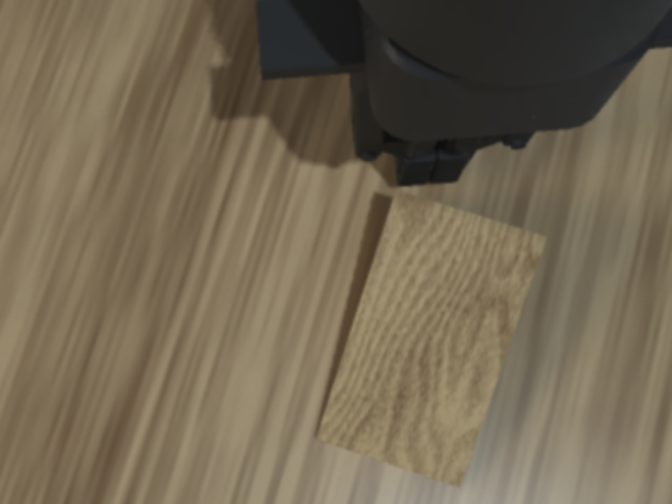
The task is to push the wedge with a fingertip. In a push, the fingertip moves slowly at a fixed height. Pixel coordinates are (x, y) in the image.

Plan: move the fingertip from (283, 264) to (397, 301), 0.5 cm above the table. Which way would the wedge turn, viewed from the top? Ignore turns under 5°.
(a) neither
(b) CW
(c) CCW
a

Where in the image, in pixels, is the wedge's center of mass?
(436, 311)

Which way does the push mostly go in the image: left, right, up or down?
right
